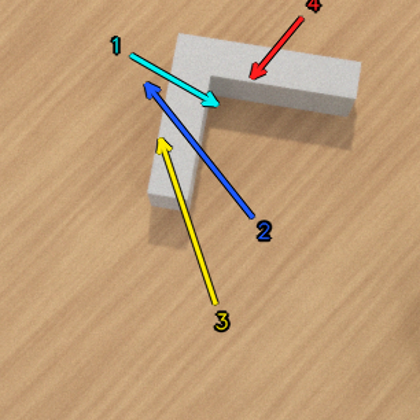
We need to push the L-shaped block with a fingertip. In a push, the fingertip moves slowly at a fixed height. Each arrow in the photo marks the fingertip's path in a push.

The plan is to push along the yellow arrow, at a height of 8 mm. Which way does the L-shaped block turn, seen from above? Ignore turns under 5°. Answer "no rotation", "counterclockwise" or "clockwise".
clockwise
